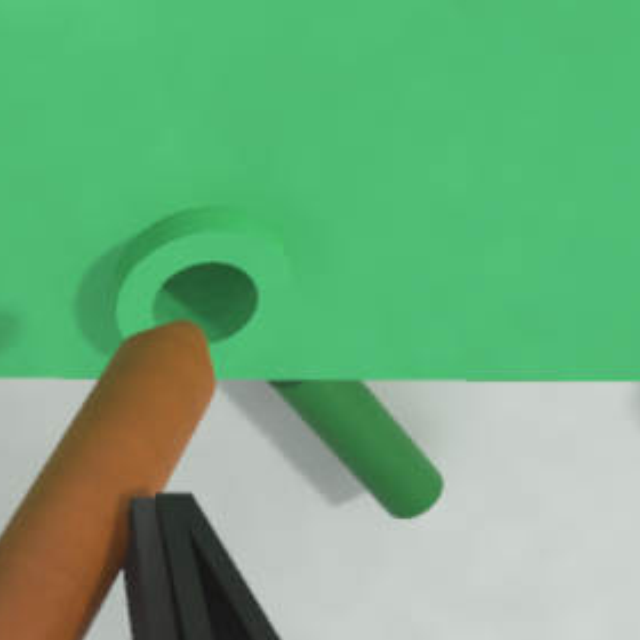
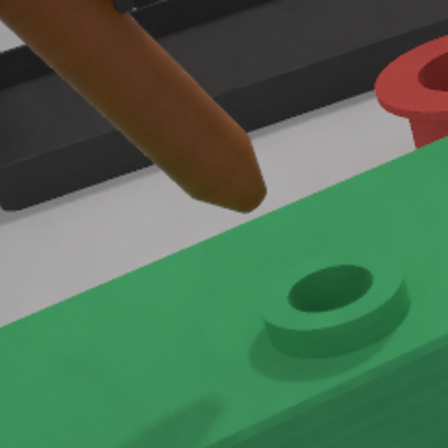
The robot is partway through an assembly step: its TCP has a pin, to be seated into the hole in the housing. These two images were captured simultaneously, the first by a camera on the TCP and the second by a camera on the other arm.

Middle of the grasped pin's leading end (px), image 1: (185, 338)
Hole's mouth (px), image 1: (205, 304)
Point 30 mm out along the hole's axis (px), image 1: (248, 514)
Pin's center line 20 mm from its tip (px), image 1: (110, 467)
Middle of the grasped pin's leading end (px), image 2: (253, 199)
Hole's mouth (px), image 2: (330, 288)
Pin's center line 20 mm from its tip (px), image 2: (132, 81)
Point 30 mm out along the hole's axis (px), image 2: (259, 53)
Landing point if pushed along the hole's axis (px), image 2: (282, 286)
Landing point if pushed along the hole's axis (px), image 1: (170, 261)
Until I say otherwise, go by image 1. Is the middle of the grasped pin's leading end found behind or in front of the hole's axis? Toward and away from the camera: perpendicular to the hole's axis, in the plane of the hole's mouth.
In front
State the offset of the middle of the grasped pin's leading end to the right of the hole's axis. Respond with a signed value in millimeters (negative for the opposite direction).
-2.6
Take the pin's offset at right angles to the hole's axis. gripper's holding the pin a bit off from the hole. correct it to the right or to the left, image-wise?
to the right
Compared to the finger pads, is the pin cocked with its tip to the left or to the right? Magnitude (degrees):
Right, 27°
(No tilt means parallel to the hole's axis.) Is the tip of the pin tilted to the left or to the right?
The tip is tilted to the right.
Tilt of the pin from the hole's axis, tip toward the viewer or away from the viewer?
Away
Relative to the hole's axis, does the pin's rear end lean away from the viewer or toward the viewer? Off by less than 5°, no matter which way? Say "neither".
Toward
